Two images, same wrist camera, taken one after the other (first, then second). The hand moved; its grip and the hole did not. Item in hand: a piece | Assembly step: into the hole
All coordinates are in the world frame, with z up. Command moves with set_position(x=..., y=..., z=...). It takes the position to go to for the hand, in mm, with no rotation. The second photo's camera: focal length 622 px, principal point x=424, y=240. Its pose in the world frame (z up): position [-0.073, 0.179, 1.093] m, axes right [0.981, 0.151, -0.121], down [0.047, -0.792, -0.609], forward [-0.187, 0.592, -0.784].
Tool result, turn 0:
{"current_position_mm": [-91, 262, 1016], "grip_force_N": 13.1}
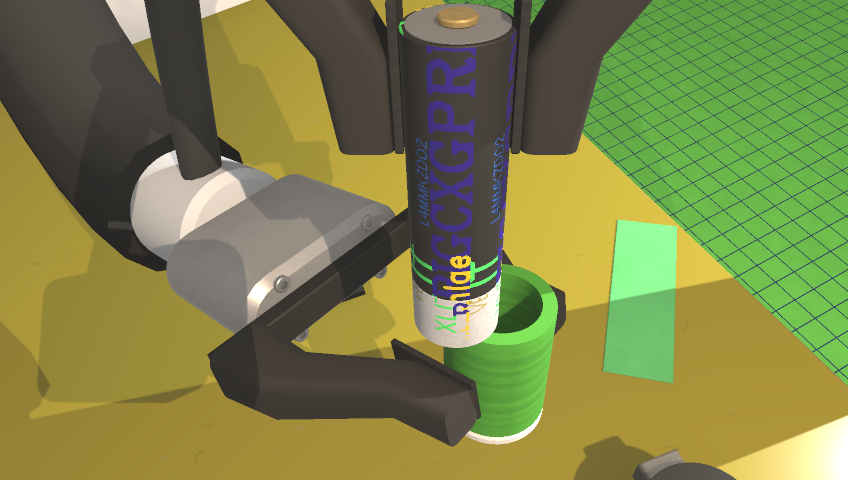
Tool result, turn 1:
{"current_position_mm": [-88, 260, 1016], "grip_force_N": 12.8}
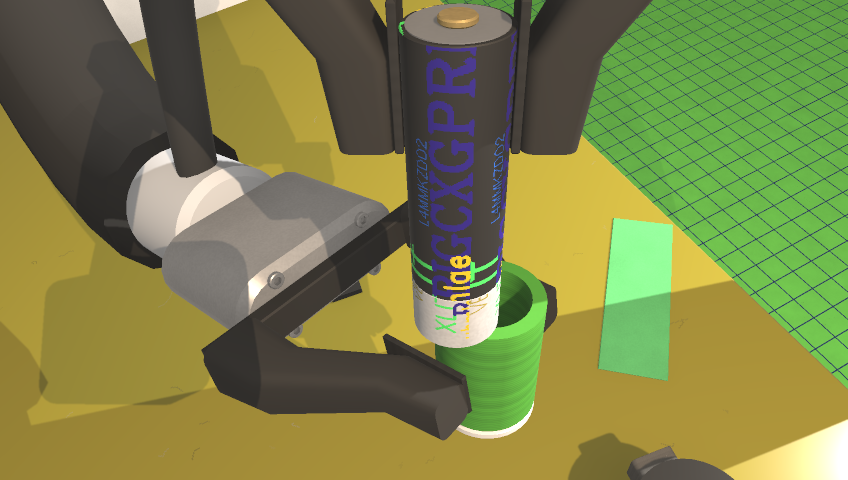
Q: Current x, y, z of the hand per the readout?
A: [-88, 260, 1016]
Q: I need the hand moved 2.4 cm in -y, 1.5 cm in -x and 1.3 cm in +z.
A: set_position(x=-103, y=236, z=1029)
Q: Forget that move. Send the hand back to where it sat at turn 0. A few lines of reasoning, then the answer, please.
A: Now at [-88, 260, 1016]
Move by [-3, 2, 0]
x: -88 - 3 = -91
y: 260 + 2 = 262
z: 1016 + 0 = 1016
Answer: set_position(x=-91, y=262, z=1016)
